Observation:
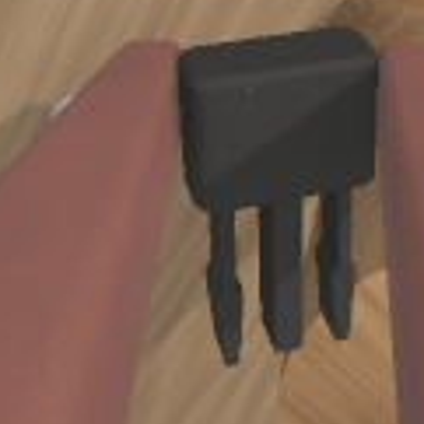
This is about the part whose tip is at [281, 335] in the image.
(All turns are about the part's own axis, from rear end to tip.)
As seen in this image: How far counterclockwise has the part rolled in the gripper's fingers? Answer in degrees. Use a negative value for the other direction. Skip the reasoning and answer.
19
